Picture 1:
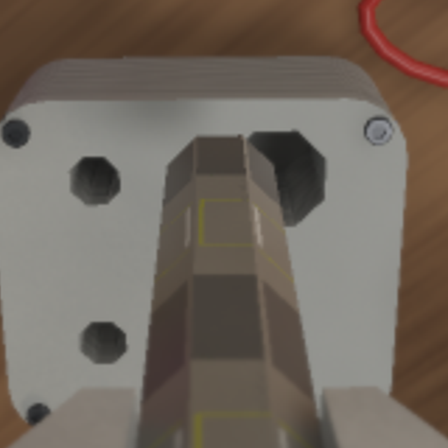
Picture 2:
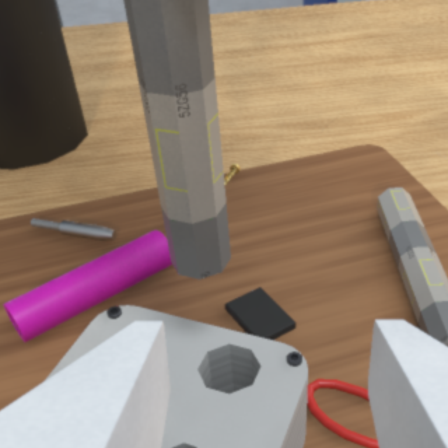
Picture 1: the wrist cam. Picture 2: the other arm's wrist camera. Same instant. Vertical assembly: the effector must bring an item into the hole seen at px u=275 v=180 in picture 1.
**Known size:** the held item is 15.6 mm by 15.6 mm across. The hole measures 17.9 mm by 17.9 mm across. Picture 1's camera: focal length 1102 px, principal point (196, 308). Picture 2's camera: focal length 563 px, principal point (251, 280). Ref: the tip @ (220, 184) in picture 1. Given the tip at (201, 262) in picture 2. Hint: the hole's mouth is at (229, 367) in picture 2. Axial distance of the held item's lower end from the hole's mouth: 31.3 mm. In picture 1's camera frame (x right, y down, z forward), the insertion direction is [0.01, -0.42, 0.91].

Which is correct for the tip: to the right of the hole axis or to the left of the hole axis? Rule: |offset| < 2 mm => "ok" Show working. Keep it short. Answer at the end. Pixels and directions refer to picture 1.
Tip at (220, 184), hole at (275, 180)
Gap along the axis ≈ 31.3 mm
Pushed straight in, it lands at (218, 127)
Its miss has a component of 50.9 px to the left
Scale that way ≈ 5.69 px/mm
Offset = 50.9 / 5.69 = 8.9 mm
So: Left

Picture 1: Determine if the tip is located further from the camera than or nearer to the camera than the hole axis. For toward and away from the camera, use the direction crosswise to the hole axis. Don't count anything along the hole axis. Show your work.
Picture 1: tip at (220, 184), hole at (275, 180)
Picture 2: tip at (201, 262), hole at (229, 367)
Let g be the gap along the axis, d the offset away from picture 1's camera, and s the offset to the right in picture 1
s ≈ -8.9 mm
In picture 1 it looks -0.9 mm out along the axis: 0.32 g + 0.95 d + 0.07 s = -0.9
In picture 2 it looks 30.1 mm out along the axis: 0.63 g - 0.72 d - 0.27 s = 30.1
Solving: g = 31.5 mm, d = -10.9 mm
So: Nearer
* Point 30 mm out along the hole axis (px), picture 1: (286, 241)
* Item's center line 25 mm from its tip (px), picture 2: (191, 186)
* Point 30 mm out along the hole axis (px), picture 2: (221, 296)
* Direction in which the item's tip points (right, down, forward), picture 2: [0.04, 0.74, 0.67]
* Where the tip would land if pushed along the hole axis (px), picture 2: (211, 337)
